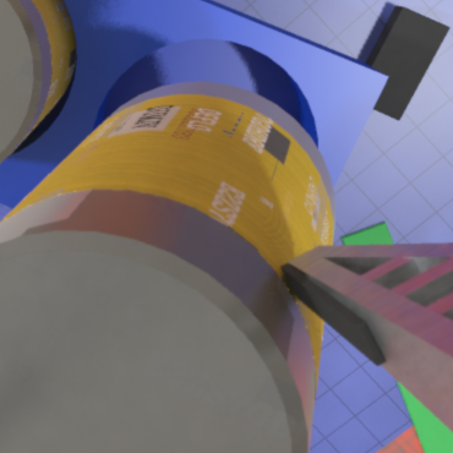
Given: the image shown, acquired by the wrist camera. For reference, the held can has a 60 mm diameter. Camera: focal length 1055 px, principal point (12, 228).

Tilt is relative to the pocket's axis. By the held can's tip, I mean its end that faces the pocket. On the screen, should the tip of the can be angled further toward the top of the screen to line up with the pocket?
No
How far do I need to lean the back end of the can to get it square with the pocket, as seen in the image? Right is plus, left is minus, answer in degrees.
9°
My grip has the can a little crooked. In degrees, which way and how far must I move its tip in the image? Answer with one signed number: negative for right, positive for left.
9°
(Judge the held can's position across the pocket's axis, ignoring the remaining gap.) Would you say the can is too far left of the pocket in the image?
Yes
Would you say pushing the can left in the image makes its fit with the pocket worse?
Yes
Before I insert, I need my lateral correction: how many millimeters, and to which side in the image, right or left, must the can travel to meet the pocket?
1.7 mm, right
